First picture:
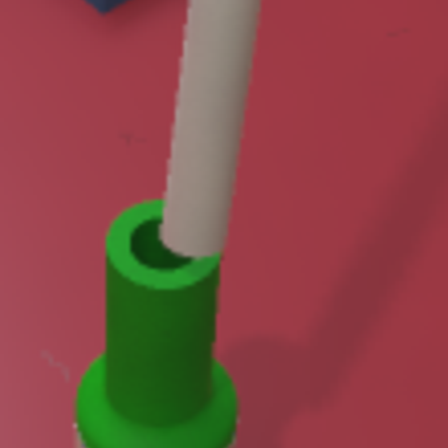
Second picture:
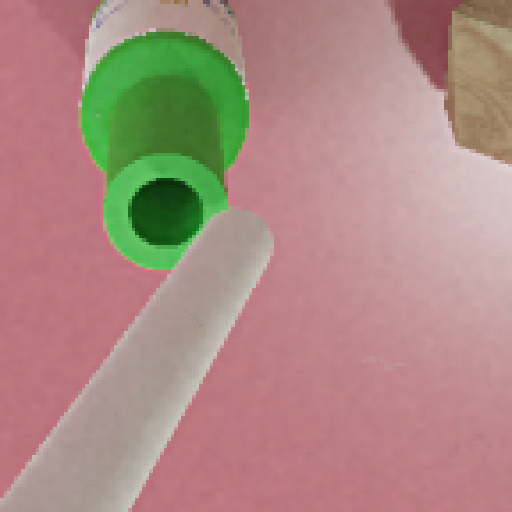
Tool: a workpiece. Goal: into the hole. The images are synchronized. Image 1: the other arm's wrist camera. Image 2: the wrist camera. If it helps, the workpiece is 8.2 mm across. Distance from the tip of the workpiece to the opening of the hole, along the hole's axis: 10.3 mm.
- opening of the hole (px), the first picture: (164, 243)
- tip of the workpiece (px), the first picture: (193, 237)
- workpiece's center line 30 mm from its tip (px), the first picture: (220, 33)
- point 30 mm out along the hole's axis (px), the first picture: (171, 84)
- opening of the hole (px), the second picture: (165, 212)
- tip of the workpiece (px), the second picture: (237, 243)
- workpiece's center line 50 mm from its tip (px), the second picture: (157, 366)
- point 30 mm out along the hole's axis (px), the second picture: (167, 315)
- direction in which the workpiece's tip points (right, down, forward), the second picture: [0.26, -0.19, 0.95]
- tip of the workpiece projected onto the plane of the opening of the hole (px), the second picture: (233, 210)
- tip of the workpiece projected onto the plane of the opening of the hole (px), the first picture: (190, 288)
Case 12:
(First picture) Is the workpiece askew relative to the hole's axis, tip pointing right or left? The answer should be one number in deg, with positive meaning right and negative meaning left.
-3
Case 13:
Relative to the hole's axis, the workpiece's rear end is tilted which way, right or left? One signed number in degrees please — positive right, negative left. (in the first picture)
3
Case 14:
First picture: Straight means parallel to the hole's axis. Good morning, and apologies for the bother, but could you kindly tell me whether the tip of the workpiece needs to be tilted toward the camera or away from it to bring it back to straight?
Away
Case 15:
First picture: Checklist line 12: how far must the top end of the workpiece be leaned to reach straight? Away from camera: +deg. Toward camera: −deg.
-13°
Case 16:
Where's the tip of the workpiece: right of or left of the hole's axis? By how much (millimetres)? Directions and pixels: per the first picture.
right, 4 mm
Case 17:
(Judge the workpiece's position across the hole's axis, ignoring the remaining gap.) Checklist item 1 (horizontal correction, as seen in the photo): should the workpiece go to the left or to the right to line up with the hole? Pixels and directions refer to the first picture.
Left
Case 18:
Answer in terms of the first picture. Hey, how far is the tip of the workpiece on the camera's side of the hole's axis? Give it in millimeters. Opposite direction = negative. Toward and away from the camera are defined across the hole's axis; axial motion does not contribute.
7
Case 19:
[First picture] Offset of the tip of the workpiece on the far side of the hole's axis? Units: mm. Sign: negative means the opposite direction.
-7
